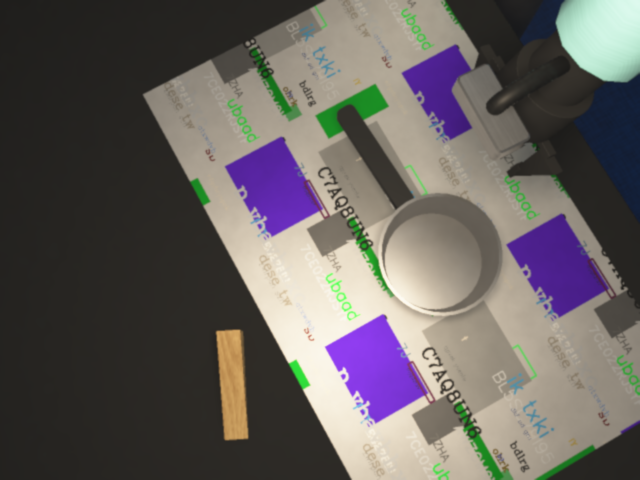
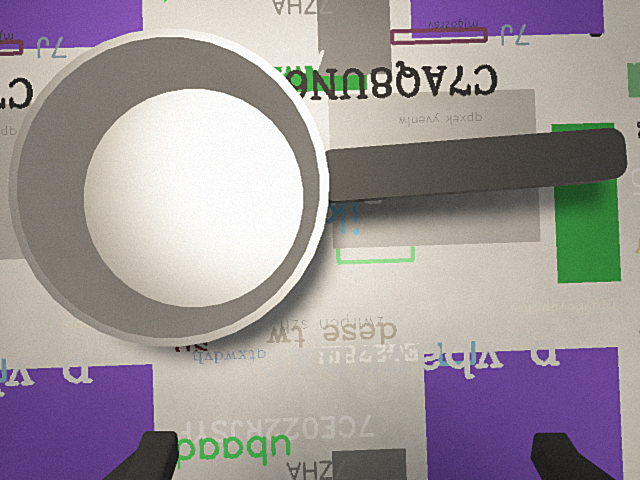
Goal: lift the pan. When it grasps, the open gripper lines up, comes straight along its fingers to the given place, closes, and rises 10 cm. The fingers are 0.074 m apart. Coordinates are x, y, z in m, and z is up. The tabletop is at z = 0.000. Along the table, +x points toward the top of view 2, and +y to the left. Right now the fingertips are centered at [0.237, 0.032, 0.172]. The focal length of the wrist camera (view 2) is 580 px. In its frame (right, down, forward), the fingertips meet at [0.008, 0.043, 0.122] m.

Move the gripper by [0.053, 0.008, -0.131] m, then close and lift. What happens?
It swings in the fingers, since they grip too far from its center of mass.

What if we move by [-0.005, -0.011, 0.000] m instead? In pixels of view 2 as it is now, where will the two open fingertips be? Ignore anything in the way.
[231, 468] and [583, 469]

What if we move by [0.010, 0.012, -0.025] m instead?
[153, 372] and [446, 374]

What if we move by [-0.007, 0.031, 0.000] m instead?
[26, 478] and [382, 479]

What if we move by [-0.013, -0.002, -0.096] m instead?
[242, 393] and [439, 394]

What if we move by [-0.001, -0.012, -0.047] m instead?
[257, 394] and [510, 395]

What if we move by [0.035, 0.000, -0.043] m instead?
[213, 270] and [473, 272]
